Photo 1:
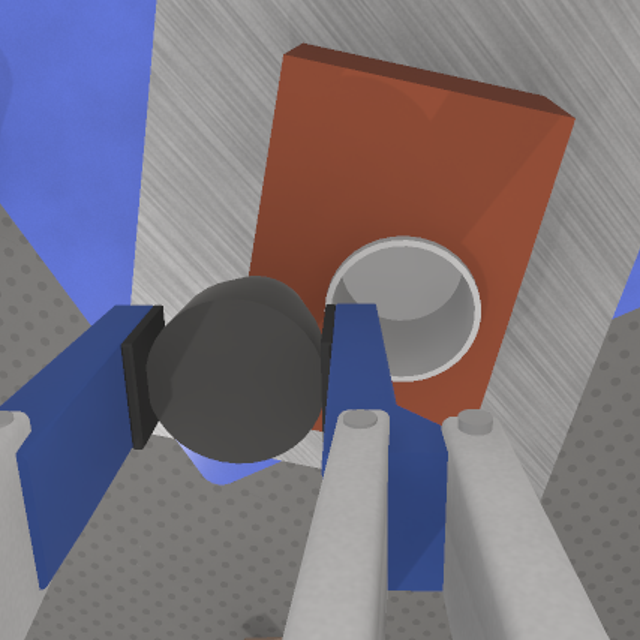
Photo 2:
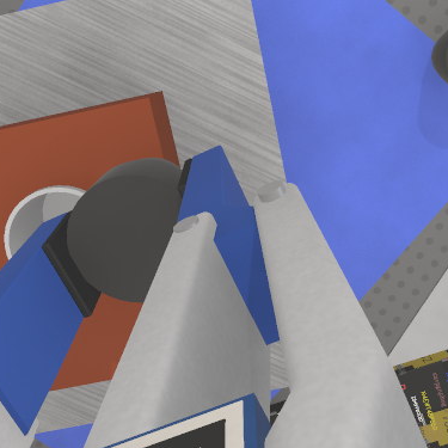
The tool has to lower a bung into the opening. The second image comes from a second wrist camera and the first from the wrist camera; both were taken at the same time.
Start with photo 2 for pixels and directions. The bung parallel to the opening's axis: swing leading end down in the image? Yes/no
yes
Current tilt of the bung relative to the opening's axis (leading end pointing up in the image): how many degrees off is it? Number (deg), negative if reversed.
6
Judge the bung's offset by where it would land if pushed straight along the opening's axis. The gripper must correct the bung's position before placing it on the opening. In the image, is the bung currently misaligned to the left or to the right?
To the right
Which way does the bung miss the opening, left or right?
right
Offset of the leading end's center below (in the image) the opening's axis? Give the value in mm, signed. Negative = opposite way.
-16.2
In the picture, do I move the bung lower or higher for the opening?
Move it lower in the picture.
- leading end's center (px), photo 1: (258, 326)
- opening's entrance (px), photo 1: (402, 314)
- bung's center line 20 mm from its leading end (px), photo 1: (245, 359)
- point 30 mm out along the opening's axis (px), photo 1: (403, 377)
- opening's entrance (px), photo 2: (62, 243)
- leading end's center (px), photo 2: (153, 196)
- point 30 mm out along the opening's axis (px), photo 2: (28, 281)
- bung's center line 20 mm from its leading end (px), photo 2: (143, 222)
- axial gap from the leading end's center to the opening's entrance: 2.8 mm
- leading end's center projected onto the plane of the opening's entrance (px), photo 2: (155, 194)
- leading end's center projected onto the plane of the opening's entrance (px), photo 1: (260, 321)
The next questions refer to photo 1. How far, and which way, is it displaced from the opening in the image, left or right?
32.8 mm left
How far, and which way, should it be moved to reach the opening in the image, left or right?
32.8 mm right
